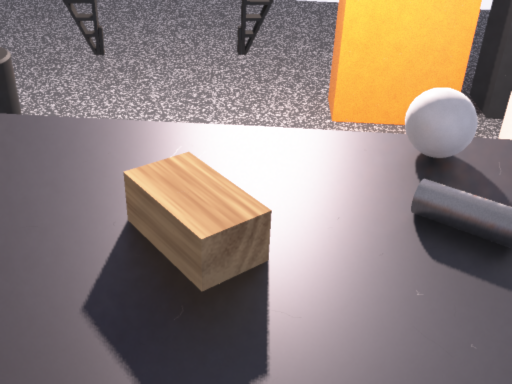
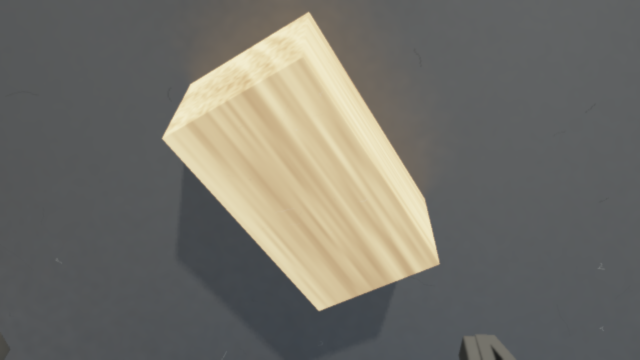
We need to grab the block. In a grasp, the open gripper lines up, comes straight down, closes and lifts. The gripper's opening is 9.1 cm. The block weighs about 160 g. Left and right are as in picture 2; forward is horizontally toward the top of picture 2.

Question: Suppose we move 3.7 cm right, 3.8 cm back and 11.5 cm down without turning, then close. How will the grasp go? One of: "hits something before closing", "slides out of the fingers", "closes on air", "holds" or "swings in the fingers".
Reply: hits something before closing

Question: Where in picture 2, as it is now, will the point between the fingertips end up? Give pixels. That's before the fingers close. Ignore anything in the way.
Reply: [370, 171]
